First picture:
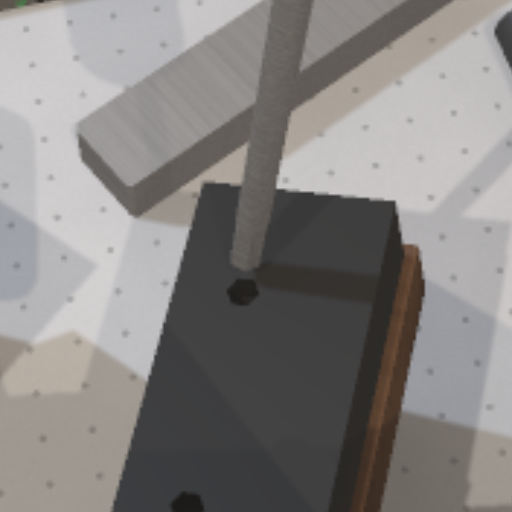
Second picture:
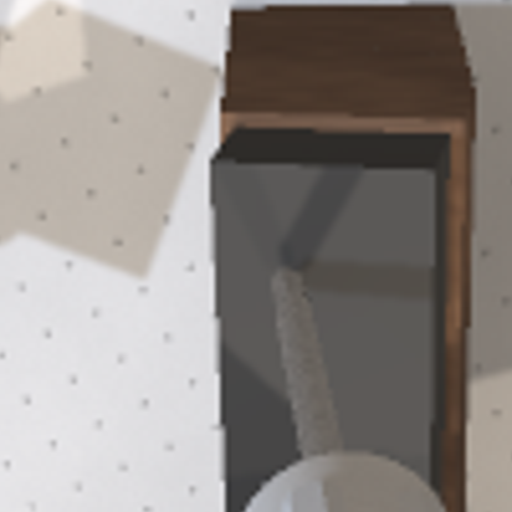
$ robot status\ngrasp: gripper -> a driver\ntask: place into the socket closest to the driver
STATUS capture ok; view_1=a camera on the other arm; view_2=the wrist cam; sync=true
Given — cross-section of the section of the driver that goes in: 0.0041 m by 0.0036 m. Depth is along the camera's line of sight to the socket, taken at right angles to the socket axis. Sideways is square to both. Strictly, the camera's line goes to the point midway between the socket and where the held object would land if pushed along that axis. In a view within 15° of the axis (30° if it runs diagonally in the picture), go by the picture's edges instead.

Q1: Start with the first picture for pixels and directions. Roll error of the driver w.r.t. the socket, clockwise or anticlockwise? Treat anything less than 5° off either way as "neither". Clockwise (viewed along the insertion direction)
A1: clockwise
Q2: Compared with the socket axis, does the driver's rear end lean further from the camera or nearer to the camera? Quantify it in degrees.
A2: 6° nearer
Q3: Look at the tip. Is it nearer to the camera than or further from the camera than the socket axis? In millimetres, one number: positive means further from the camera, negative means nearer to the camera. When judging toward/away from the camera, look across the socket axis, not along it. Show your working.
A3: The first picture: tip at (245,259), socket at (242,292)
The second picture: tip at (287,283), socket at (291,297)
Let g be the gap along the axis, d the offset away from the first picture's camera, and s the offset to the right in the first picture
s ≈ 1.7 mm
In the first picture it looks 3.9 mm out along the axis: 0.51 g + 0.86 d - 0.01 s = 3.9
In the second picture it looks -1.3 mm out along the axis: 0.4 g - 0.51 d - 0.76 s = -1.3
Solving: g = 3.3 mm, d = 2.6 mm
Final answer: 2.6
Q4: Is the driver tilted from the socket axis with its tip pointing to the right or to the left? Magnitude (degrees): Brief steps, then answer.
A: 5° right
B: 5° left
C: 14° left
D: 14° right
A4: Tip at (245,259)
50 mm back along its center line: (287,28)
If it were straight, that would be at (164,18)
The difference has a component of 113.1 px to the right
At about 9.66 px/mm, that's 113.1 / 9.66 = 11.7 mm
Its rear end leans asin(11.7 / 50) = 14° that way, so its tip points to the left
Final answer: C
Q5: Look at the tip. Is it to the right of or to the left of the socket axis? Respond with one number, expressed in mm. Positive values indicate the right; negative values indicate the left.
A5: 1.7
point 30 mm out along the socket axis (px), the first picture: (198,166)
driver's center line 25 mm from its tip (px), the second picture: (303,359)
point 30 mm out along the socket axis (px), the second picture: (240,397)
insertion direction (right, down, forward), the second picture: [0.17, -0.55, 0.81]
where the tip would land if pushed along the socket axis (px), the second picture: (292,273)
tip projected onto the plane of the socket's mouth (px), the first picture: (249,271)
